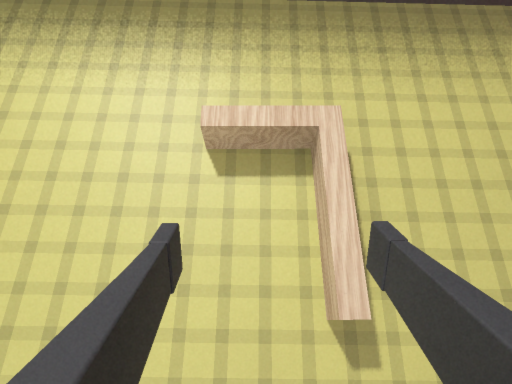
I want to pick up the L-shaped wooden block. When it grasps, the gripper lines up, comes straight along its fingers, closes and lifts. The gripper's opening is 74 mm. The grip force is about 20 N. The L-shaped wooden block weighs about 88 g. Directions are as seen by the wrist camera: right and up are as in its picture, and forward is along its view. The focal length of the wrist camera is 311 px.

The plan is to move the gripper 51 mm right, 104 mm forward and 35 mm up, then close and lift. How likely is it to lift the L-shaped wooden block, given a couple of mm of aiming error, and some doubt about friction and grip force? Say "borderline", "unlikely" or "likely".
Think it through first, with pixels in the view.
Open fingertips: [285, 173] and [386, 172]
Their height above the table: 23 mm
Way in: clear.
The fingers overlap it by 20 mm from their tips.
Width at the pads: 18 mm
Once gripped, the pads press on it head-on.
Weight: about 88 g
Center of mass: [304, 175]
The pads can hold that.
Answer: likely
